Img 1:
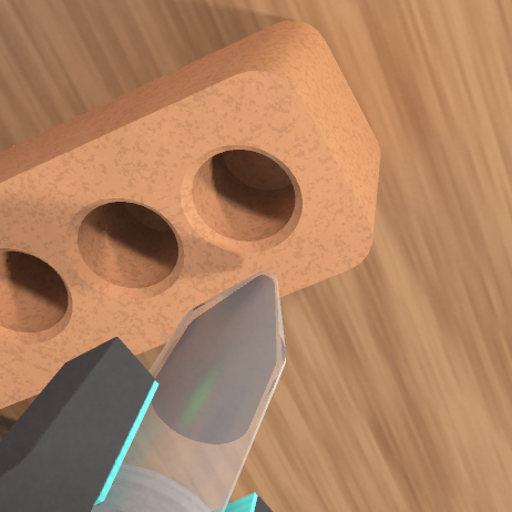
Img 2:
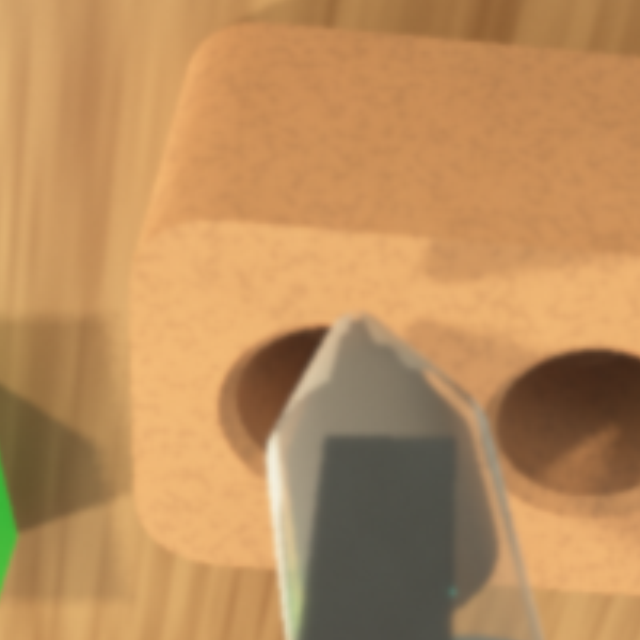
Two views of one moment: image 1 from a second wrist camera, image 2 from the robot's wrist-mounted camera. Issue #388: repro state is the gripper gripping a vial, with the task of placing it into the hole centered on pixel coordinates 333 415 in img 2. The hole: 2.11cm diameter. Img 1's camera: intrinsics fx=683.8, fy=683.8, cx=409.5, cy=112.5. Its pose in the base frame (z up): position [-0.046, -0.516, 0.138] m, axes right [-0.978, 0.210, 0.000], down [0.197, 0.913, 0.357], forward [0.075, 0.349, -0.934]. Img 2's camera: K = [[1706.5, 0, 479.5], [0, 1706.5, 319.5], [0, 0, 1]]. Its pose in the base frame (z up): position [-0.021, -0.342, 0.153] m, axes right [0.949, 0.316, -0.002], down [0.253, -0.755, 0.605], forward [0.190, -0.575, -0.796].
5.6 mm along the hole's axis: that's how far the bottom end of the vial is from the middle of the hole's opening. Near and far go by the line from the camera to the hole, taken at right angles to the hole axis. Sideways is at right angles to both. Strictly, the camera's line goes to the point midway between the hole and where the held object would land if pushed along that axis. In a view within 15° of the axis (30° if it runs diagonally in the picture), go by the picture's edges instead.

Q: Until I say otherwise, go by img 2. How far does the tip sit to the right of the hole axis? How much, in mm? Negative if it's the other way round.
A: 1.5
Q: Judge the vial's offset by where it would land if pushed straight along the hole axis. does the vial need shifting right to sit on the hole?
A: no
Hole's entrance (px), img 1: (241, 200)
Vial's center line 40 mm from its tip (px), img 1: (176, 453)
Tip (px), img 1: (266, 280)
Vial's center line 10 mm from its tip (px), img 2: (369, 396)
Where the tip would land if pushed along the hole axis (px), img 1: (271, 265)
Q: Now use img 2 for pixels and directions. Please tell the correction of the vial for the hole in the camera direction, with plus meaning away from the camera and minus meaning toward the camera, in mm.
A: +15.9 mm
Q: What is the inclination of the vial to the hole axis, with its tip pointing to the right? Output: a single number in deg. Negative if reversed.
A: -10
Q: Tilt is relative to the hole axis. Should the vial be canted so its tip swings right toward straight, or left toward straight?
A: Right
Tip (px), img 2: (357, 331)
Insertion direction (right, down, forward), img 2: [0.00, -0.61, 0.80]
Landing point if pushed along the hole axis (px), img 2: (360, 297)
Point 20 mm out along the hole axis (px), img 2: (319, 549)
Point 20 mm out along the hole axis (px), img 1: (215, 255)
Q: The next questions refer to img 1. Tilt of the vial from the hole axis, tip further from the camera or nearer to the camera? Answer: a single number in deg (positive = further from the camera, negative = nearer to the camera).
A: -8
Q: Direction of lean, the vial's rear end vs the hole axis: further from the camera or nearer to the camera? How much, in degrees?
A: Further, 8°
